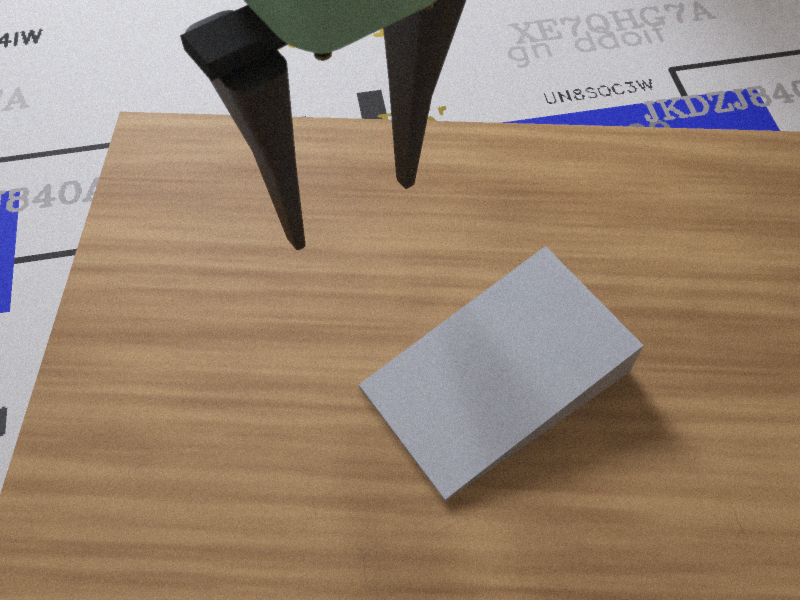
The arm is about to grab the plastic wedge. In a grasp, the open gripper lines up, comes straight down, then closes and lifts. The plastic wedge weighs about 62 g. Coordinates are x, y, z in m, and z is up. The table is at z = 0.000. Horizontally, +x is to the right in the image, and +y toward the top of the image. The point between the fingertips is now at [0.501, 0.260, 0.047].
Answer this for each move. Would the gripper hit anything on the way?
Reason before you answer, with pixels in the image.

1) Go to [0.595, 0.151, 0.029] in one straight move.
Path of the gripper's tip: [352, 212] to [622, 498]
Height above the table: 0.047 m to 0.029 m
Nothing is in the way.
Answer: No
